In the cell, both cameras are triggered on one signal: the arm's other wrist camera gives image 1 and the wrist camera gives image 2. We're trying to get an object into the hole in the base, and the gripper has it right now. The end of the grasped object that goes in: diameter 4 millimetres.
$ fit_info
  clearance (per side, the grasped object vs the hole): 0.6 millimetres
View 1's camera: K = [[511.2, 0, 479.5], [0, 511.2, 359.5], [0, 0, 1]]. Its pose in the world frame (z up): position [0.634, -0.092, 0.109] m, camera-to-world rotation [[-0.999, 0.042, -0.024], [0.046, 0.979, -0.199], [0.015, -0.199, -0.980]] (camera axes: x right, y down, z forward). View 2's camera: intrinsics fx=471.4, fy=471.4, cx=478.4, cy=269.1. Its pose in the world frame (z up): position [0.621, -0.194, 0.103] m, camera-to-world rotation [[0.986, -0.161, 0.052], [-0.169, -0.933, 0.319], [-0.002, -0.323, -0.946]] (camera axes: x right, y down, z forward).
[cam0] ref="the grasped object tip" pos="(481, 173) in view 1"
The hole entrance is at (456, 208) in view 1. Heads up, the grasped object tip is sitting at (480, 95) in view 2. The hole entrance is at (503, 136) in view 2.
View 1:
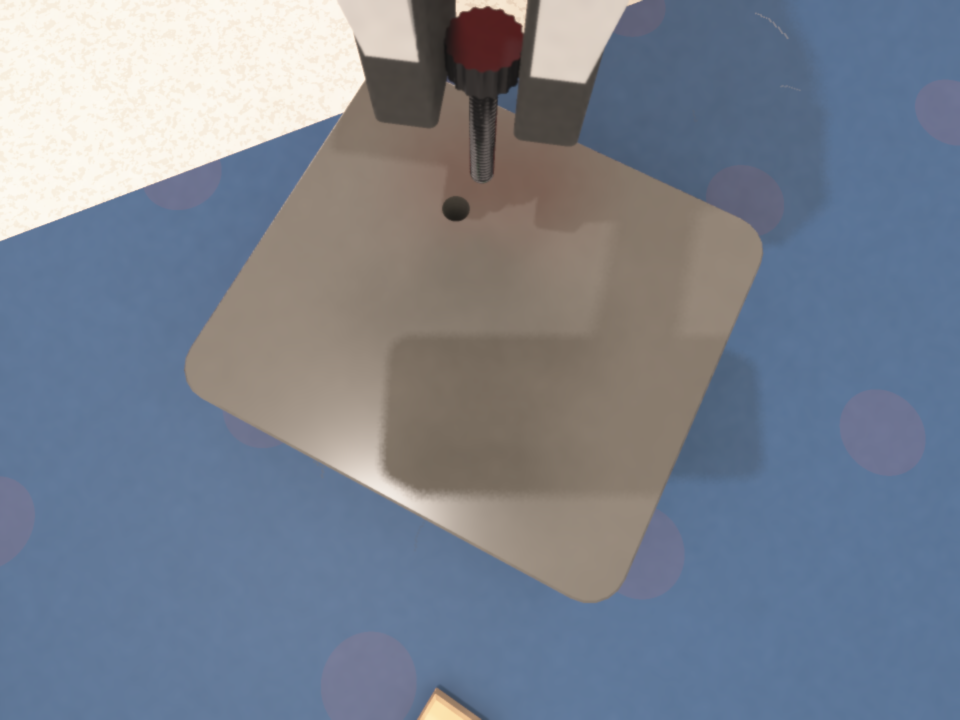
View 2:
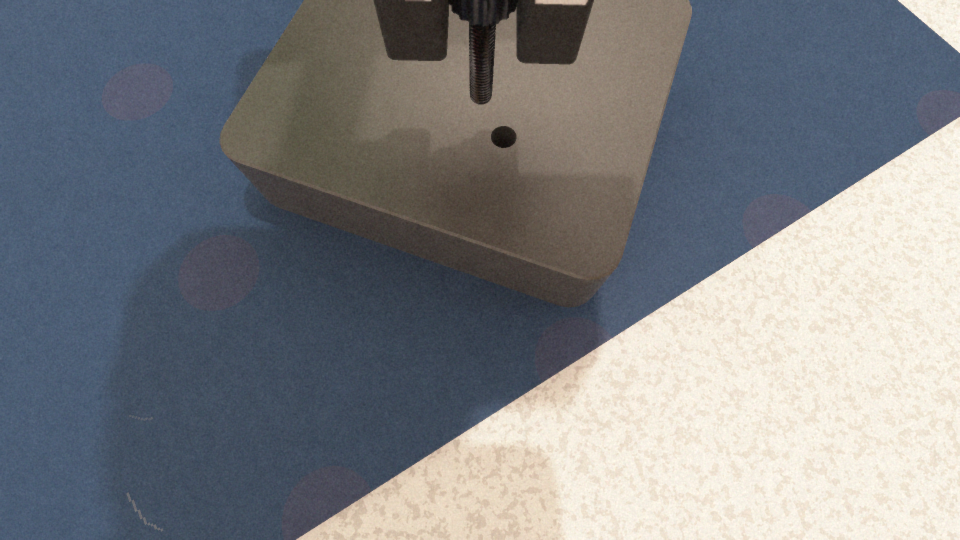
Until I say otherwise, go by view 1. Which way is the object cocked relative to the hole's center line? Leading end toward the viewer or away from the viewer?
toward
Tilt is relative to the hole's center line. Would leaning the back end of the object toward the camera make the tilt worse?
No
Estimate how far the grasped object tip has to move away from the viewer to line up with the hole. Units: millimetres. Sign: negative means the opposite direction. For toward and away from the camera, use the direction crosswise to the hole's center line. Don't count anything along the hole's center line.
0.5
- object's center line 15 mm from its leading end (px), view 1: (483, 105)
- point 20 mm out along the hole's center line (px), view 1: (451, 143)
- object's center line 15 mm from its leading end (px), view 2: (482, 32)
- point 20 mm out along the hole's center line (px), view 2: (509, 64)
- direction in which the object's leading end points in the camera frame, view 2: [-0.01, 0.26, 0.96]
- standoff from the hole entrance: 12.6 mm
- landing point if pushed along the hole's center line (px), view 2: (480, 137)
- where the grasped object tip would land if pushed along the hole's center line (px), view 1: (480, 211)
